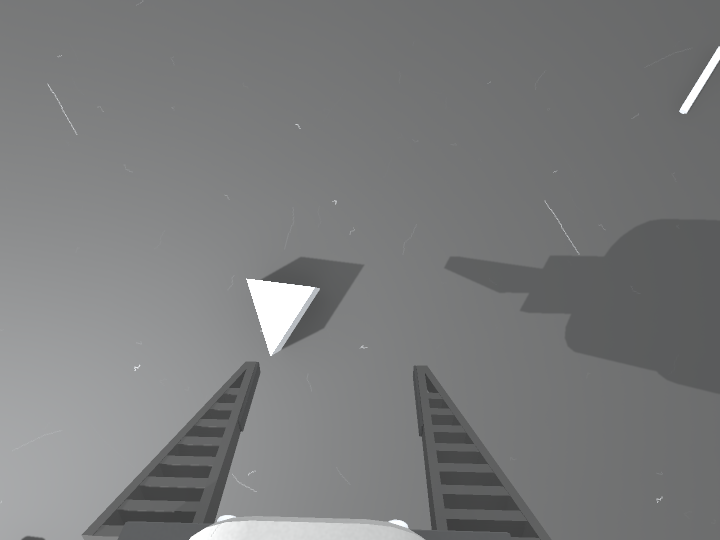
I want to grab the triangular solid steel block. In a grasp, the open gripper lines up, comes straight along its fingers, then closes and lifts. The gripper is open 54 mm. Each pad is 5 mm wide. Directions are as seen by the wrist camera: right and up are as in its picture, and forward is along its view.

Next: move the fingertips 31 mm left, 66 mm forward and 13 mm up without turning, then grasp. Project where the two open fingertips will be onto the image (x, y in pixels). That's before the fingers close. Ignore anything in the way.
(227, 313) and (335, 315)

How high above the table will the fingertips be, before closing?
21 mm

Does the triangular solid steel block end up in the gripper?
Yes

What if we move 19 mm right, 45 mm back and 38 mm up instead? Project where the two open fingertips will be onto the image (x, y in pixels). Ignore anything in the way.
(294, 255) and (508, 259)

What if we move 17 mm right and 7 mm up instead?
(307, 347) and (460, 350)

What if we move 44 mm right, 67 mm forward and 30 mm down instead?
(377, 397) and (485, 400)

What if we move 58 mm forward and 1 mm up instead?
(286, 338) and (398, 341)

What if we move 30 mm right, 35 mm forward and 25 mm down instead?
(348, 408) and (474, 411)

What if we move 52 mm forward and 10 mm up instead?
(284, 321) and (400, 323)

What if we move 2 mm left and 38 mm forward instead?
(275, 348) and (399, 351)
